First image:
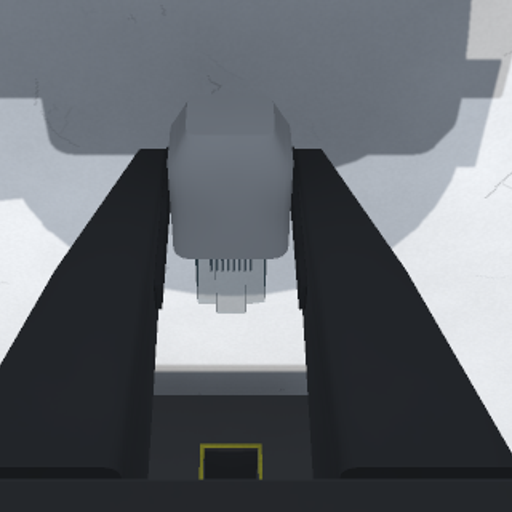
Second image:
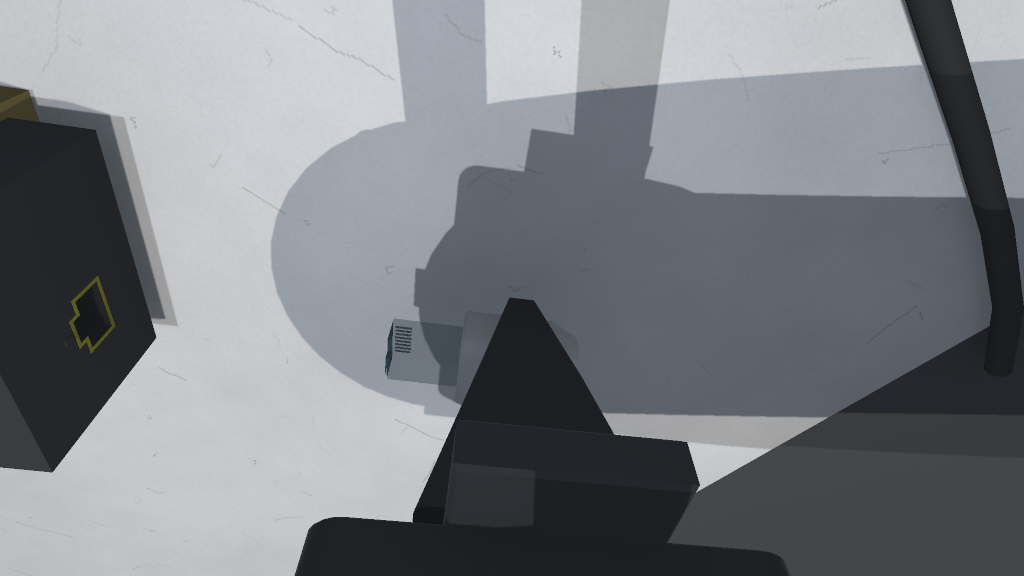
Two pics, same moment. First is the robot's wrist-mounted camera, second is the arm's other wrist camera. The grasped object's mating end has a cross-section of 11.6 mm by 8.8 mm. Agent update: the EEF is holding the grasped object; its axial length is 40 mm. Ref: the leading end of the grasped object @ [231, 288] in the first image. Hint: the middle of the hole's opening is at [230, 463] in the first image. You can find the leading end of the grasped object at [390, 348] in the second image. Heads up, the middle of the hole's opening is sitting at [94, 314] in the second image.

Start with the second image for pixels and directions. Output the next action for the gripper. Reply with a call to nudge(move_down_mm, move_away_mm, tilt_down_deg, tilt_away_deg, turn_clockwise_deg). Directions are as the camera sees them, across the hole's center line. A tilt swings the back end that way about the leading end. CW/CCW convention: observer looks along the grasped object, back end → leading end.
nudge(0.1, -0.1, 0, 0, 0)
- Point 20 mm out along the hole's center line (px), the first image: [231, 414]
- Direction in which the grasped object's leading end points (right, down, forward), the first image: [0.00, 0.79, 0.61]
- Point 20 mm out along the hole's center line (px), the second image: [194, 326]
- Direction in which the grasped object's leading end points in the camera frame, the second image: [-0.99, -0.12, -0.07]
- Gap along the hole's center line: 60.8 mm
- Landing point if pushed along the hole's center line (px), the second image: [94, 314]
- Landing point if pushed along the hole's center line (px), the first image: [231, 462]
